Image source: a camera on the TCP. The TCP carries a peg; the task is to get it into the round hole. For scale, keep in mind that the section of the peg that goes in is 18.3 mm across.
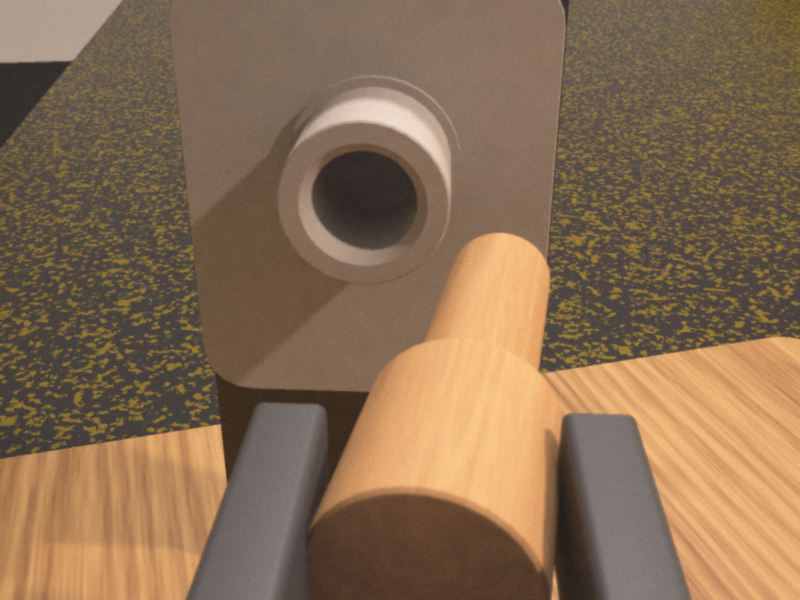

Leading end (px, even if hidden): (501, 274)
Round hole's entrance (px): (362, 206)
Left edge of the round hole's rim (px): (308, 203)
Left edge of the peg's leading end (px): (463, 270)
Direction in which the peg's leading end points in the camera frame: [0.20, -0.43, 0.88]
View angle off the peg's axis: 25°
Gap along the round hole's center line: 4.3 mm
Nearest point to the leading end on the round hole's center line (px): (360, 214)
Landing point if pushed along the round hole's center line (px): (500, 265)
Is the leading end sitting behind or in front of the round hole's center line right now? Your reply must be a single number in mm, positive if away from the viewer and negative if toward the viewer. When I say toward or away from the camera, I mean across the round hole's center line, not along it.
+10.3
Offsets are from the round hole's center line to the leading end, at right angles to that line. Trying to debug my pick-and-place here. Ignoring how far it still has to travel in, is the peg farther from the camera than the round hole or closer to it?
Farther
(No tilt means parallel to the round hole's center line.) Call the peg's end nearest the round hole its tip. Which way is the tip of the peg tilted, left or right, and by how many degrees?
Right, 8 degrees
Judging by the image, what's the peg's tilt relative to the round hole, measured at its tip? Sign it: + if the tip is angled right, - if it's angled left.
8°
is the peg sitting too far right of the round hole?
yes
